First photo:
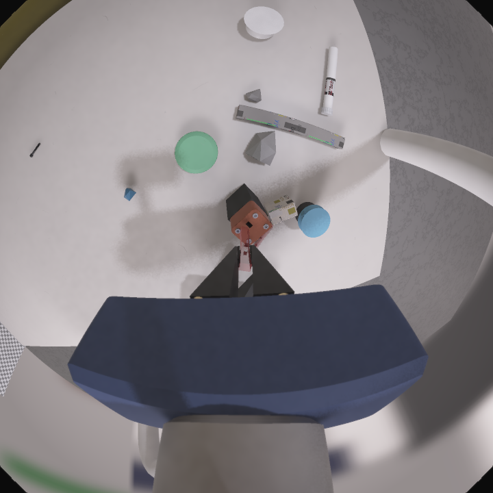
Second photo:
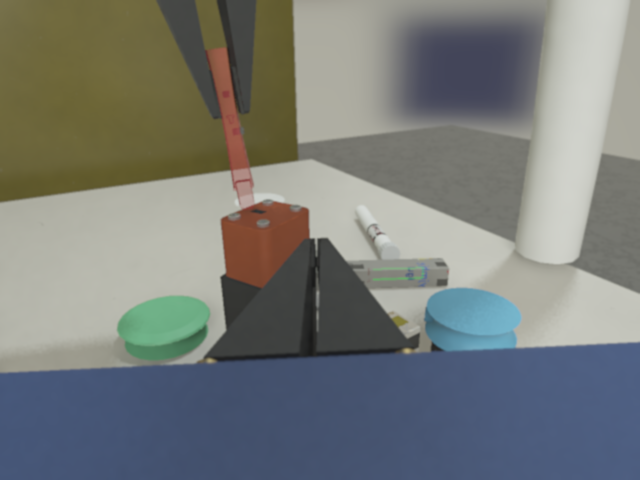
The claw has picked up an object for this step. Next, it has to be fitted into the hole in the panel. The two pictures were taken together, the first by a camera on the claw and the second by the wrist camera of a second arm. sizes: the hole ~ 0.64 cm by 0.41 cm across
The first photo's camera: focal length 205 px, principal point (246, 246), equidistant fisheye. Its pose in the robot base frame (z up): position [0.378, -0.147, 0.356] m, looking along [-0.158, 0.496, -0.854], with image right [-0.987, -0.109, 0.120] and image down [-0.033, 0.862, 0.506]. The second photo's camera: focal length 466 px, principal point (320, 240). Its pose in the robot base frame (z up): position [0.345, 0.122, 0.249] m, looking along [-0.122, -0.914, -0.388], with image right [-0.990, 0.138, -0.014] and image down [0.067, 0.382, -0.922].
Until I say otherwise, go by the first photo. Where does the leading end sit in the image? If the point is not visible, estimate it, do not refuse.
(244, 228)

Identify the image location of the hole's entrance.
(249, 224)

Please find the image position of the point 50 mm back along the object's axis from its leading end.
(244, 256)

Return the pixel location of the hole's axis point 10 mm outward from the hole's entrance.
(250, 229)

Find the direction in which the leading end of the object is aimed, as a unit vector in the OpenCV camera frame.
[-0.01, -0.49, 0.87]

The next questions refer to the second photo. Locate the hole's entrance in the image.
(258, 211)

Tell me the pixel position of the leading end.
(248, 208)

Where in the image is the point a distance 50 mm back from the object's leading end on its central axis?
(223, 85)

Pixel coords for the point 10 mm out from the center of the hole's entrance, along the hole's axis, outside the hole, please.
(257, 189)

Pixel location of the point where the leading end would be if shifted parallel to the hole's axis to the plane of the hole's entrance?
(248, 214)

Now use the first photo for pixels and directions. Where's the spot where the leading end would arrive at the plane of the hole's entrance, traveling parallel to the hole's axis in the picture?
(244, 226)

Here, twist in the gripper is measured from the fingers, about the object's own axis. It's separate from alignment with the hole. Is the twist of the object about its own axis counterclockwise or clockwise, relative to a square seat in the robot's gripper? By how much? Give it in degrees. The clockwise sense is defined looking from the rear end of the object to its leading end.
Hard to tell from this view: probably between 33.0° clockwise and 3.0° counterclockwise. I'd look again from closer, or from another side.

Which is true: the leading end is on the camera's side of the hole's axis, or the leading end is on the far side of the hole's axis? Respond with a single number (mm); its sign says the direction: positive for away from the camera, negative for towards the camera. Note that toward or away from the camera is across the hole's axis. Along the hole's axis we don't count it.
+1

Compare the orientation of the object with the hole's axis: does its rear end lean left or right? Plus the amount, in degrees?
left, 5.6°

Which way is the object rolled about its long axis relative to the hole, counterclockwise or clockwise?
counterclockwise

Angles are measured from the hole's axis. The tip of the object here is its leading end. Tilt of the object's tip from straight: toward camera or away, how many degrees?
Away, 3.1°

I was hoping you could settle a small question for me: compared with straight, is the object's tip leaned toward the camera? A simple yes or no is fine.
No
